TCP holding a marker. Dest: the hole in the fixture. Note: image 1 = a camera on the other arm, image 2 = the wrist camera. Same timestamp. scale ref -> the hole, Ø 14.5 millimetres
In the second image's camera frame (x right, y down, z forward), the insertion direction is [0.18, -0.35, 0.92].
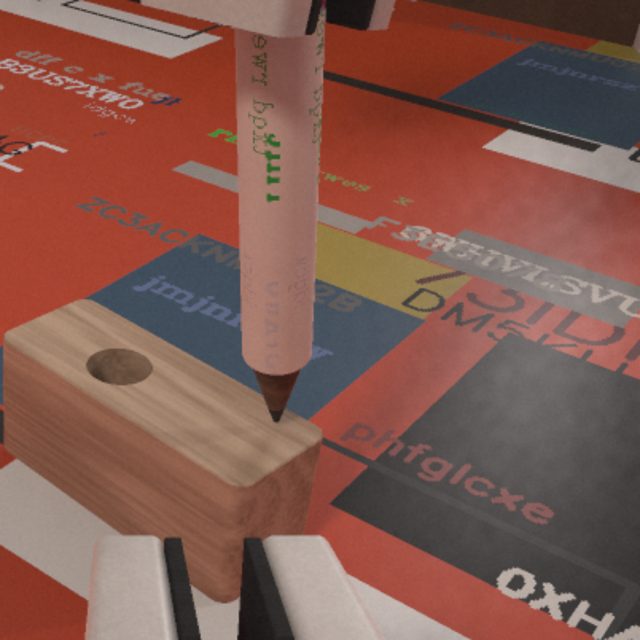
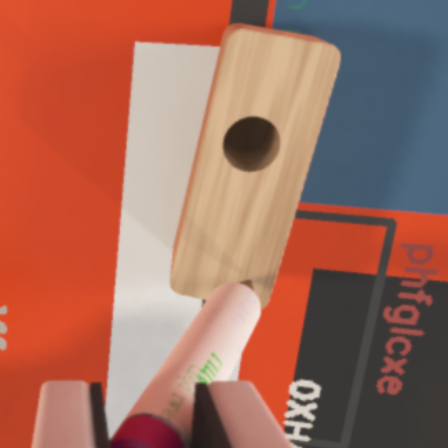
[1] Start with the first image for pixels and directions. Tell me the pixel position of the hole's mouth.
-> (119, 366)
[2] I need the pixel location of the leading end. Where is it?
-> (276, 420)
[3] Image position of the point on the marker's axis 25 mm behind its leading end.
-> (277, 329)
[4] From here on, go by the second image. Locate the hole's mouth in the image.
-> (251, 144)
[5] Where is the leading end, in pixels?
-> (249, 281)
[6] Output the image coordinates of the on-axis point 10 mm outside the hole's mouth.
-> (253, 152)
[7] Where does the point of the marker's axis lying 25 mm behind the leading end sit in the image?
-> (229, 314)
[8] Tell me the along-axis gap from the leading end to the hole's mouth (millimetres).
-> 1
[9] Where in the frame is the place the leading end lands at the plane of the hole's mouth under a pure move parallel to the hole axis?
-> (248, 279)
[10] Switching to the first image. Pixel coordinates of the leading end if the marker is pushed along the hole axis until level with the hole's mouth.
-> (275, 426)
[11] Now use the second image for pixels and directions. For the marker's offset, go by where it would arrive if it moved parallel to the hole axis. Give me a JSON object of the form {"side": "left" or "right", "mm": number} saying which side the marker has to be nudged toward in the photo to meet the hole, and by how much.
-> {"side": "right", "mm": 8}
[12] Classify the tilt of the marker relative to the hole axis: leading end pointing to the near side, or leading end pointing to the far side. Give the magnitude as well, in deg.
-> 4 degrees to the far side
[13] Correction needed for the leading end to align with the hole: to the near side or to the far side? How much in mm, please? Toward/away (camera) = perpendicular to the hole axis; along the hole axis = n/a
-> 36 mm to the near side
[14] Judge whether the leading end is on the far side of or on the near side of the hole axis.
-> Far side
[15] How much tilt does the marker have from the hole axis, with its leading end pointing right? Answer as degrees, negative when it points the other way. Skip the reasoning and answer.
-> +13
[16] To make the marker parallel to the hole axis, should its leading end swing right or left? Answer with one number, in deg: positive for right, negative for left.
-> -13
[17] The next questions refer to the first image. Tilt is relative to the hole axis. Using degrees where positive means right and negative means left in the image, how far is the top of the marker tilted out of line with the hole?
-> -7°
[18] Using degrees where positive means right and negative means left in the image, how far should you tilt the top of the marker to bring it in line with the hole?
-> 7°
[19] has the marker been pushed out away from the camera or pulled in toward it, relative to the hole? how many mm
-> pulled in toward the camera, 16 mm
